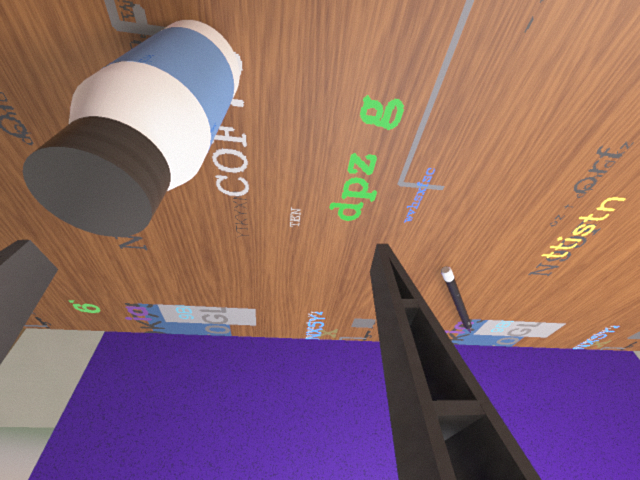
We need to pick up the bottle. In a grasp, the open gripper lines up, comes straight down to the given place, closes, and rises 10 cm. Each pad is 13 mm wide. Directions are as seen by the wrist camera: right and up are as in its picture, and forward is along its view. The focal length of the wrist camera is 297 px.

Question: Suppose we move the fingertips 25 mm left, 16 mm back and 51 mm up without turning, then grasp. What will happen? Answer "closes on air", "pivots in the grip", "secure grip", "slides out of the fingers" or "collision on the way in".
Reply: closes on air
